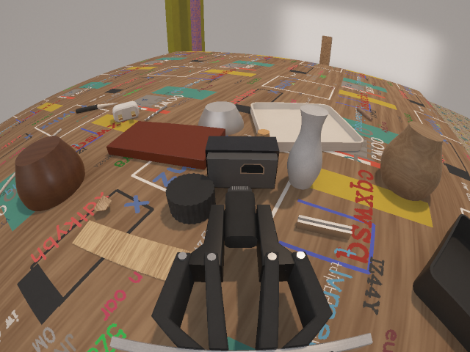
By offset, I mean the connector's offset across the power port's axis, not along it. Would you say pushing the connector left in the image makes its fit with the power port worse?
Yes
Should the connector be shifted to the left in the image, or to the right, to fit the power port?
It should be shifted to the right.
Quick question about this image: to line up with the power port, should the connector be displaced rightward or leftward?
It should be displaced rightward.
